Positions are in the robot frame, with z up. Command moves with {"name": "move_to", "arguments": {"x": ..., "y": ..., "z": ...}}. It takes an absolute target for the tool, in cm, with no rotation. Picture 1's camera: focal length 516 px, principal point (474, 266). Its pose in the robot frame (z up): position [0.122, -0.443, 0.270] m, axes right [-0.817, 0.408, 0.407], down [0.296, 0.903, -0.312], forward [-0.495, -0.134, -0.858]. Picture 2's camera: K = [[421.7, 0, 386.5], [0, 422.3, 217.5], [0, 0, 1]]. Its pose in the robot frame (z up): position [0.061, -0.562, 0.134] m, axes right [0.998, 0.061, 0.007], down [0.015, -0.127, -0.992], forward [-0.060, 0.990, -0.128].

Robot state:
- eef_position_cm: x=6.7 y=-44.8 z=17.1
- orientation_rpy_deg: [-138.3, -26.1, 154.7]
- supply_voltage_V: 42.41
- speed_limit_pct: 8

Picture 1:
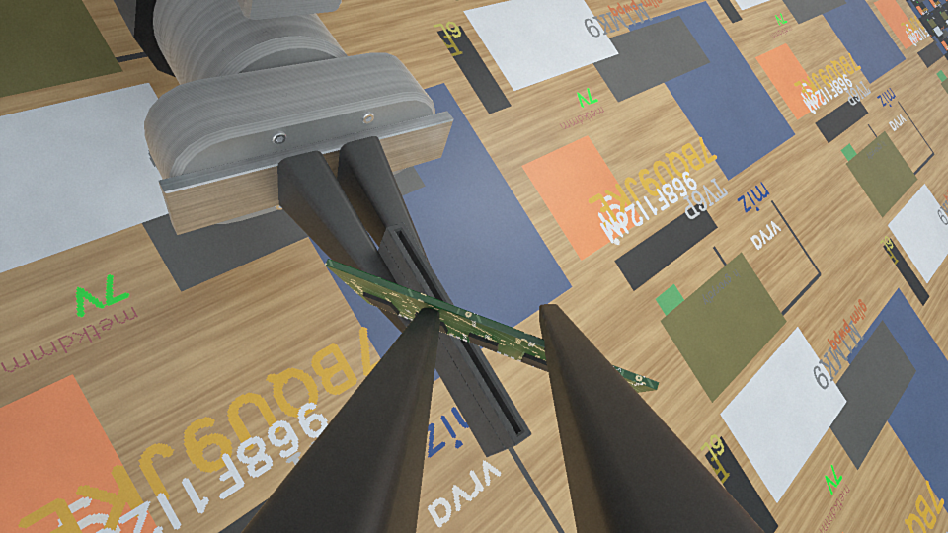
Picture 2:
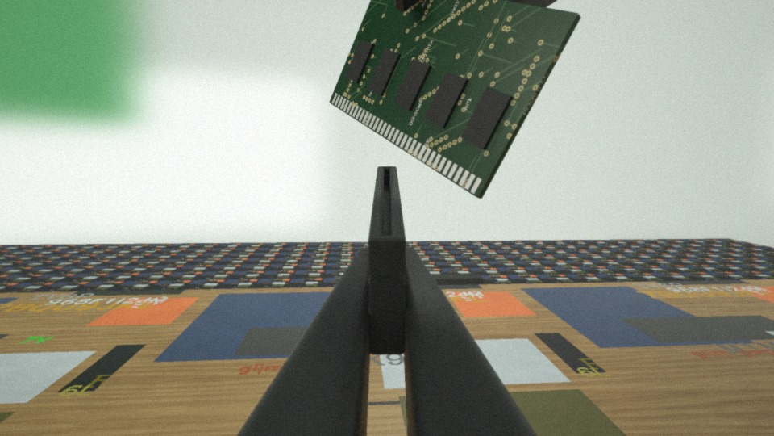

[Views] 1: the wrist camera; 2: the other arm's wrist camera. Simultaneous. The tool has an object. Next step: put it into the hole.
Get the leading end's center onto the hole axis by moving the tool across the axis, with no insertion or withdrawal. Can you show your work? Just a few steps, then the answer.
Now at x=6.7 y=-44.8 z=17.1
Move by x=0.0 y=-1.1 z=-0.2
x: 6.7 + 0.0 = 6.7
y: -44.8 - 1.1 = -45.9
z: 17.1 - 0.2 = 16.9
Answer: {"name": "move_to", "arguments": {"x": 6.7, "y": -45.9, "z": 16.9}}
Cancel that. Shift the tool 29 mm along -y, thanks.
{"name": "move_to", "arguments": {"x": 6.7, "y": -47.7, "z": 17.1}}
